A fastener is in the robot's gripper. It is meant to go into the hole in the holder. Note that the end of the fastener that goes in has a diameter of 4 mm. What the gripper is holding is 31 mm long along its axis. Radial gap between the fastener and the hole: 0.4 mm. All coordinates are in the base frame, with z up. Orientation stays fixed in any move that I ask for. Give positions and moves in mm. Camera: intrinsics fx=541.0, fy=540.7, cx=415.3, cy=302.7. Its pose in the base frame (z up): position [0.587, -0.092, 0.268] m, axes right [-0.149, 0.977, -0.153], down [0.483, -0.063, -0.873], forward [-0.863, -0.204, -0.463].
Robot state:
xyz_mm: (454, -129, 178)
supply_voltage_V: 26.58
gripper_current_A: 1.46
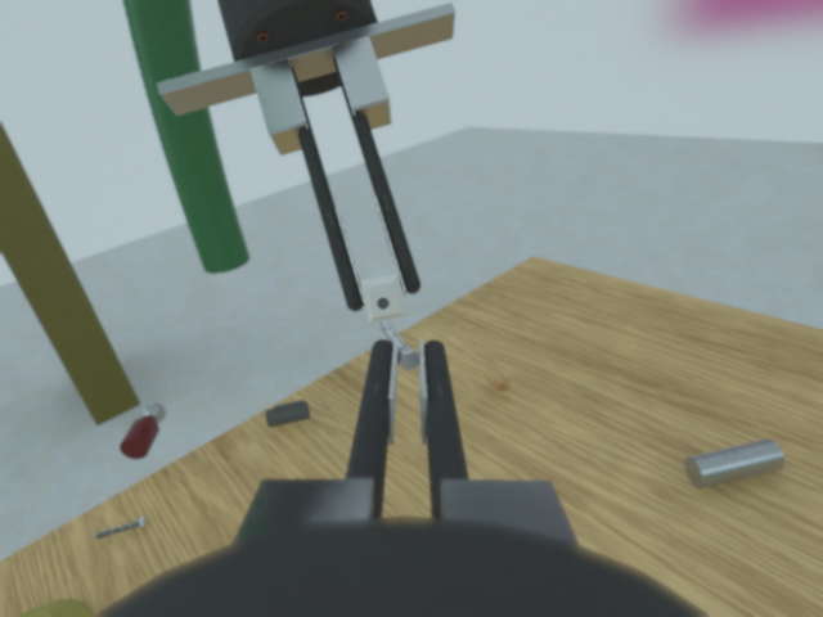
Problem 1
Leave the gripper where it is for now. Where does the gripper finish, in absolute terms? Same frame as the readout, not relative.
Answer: (454, -129, 178)
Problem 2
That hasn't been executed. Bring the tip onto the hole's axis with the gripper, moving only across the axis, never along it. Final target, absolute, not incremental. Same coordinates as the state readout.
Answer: (454, -129, 179)
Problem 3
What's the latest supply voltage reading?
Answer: 26.58 V
